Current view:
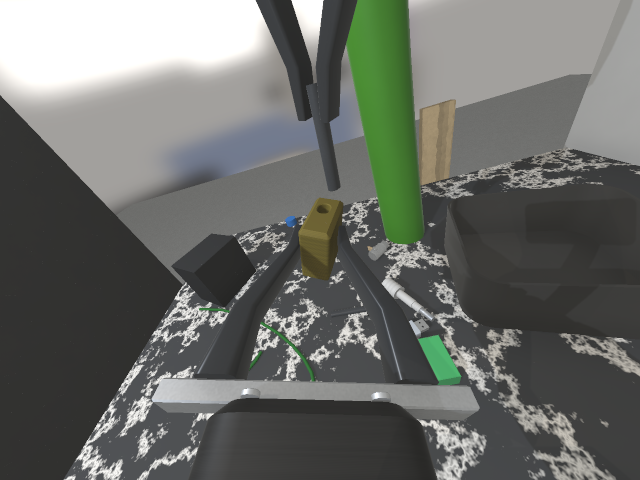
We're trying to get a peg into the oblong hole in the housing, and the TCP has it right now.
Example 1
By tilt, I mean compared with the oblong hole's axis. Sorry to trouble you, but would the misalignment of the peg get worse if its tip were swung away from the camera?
No
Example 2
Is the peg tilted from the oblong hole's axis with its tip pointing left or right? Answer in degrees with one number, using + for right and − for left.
13
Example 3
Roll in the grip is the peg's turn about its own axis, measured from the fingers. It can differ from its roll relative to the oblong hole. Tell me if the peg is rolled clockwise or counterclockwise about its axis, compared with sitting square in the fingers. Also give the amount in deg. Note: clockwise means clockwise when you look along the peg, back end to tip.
Unclear from this view: somewhere between 6° clockwise and 22° counterclockwise. I'd look again from closer, or from another side.
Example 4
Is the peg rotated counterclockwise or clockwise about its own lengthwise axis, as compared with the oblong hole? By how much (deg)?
Unclear from this view: probably between 23° clockwise and 5° counterclockwise. I'd look again from closer, or from another side.
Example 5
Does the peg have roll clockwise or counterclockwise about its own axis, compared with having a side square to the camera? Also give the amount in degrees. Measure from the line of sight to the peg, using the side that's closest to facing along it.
Unclear from this view: probably between 39° clockwise and 10° clockwise. A closer look or another angle would help.
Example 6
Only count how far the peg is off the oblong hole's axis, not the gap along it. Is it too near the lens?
No
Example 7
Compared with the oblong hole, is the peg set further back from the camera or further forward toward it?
Further back
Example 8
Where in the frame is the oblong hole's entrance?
(323, 208)
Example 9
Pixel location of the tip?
(334, 188)
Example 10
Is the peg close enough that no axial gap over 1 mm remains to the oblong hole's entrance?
no
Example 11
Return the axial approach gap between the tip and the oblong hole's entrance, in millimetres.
10
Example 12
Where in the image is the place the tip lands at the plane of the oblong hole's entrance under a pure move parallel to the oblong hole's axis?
(333, 204)
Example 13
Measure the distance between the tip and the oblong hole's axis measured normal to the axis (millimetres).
7
